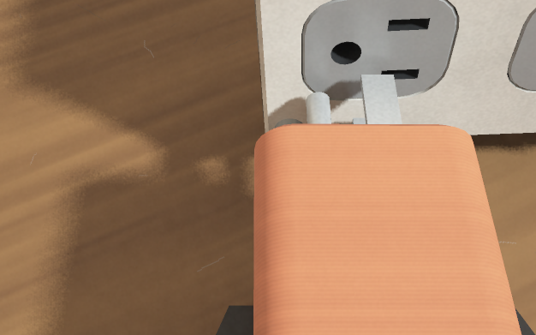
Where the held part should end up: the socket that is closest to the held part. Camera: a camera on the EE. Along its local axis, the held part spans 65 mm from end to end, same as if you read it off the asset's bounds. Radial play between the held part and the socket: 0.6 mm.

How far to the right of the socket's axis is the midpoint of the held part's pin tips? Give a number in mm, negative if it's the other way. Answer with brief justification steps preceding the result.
Tip at (346, 98), socket at (376, 51)
Gap along the axis ≈ 2.1 mm
Pushed straight in, it lands at (345, 90)
Its miss has a component of 36.2 px left
Scale that way ≈ 5.13 px/mm
Offset = 36.2 / 5.13 = 7.1 mm
Answer: -7.1
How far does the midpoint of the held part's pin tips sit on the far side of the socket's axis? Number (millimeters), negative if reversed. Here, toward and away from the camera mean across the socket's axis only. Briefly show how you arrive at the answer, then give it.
Tip at (346, 98), socket at (376, 51)
Gap along the axis ≈ 2.1 mm
Pushed straight in, it lands at (345, 90)
Its miss has a component of 33.0 px to the far side
Scale that way ≈ 3.58 px/mm
Offset = 33.0 / 3.58 = 9.2 mm
Answer: +9.2
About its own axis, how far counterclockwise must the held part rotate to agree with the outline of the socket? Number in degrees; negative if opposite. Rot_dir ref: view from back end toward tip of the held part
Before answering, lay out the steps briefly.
Across its tip, its midline runs from (306, 98) to (386, 98)
Matched to the socket, that would run from (306, 99) to (387, 96)
So it's rolled about 3° clockwise
Answer: +3
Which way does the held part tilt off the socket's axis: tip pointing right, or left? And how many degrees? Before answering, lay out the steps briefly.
Tip at (346, 98)
30 mm back along its center line: (360, 224)
If it were straight, that would be at (360, 224)
The difference has a component of 0.7 px left
At about 5.75 px/mm, that's 0.7 / 5.75 = 0.1 mm
Its back end leans asin(0.1 / 30) = 0° that way
Answer: 0°
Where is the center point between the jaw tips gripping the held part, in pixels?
(367, 315)
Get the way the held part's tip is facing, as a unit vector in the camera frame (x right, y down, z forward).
[0.00, -0.82, 0.57]
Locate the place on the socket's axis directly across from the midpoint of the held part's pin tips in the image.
(378, 59)
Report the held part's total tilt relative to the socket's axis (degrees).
0°
